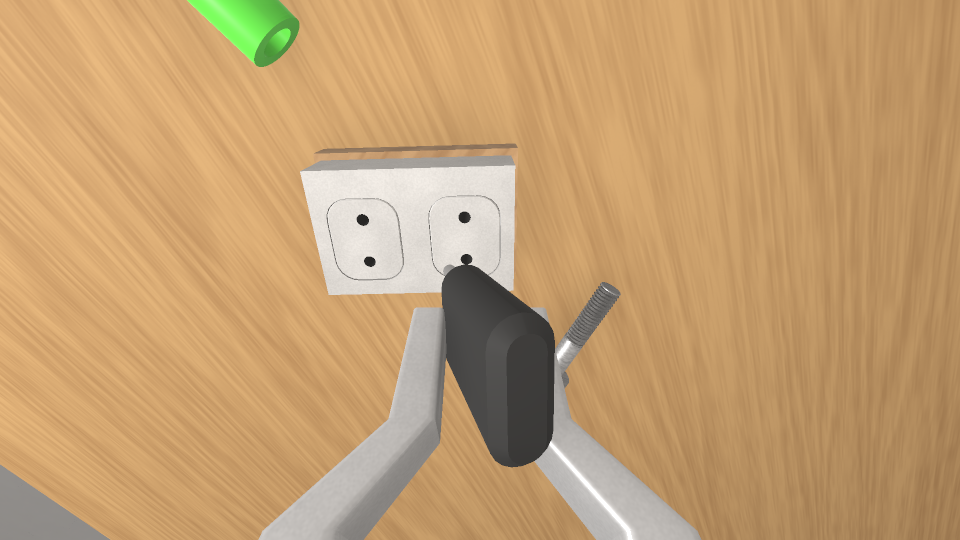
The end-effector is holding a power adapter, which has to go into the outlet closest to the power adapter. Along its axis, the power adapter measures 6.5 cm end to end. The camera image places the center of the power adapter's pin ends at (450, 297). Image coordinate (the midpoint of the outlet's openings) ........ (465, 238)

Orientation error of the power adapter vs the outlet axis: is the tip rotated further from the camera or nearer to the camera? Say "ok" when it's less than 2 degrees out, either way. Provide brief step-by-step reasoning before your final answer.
Tip at (450, 297)
50 mm back along its center line: (499, 363)
If it were straight, that would be at (435, 411)
The difference has a component of 43.1 px nearer to the camera
At about 3.45 px/mm, that's 43.1 / 3.45 = 12.5 mm
Its rear end leans asin(12.5 / 50) = 14° that way, so its tip points further from the camera
So: further
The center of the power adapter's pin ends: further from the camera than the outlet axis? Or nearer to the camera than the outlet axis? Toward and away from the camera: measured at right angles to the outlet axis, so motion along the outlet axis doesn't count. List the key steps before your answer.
Tip at (450, 297), outlet at (465, 238)
Gap along the axis ≈ 38.8 mm
Pushed straight in, it lands at (456, 251)
Its miss has a component of 13.9 px further from the camera
Scale that way ≈ 2.16 px/mm
Offset = 13.9 / 2.16 = 6.4 mm
So: further
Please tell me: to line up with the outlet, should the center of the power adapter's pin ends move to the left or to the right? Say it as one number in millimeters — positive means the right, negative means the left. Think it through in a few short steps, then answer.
Tip at (450, 297), outlet at (465, 238)
Gap along the axis ≈ 38.8 mm
Pushed straight in, it lands at (456, 251)
Its miss has a component of 7.2 px to the left
Scale that way ≈ 2.35 px/mm
Offset = 7.2 / 2.35 = 3.1 mm
So: +3.1
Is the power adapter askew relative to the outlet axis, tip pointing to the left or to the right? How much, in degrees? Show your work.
Tip at (450, 297)
50 mm back along its center line: (499, 363)
If it were straight, that would be at (435, 411)
The difference has a component of 57.7 px to the right
At about 4.52 px/mm, that's 57.7 / 4.52 = 12.8 mm
Its rear end leans asin(12.8 / 50) = 15° that way, so its tip points to the left
So: left, 15 degrees
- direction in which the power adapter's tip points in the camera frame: [-0.28, -0.22, 0.93]
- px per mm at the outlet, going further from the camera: 2.2
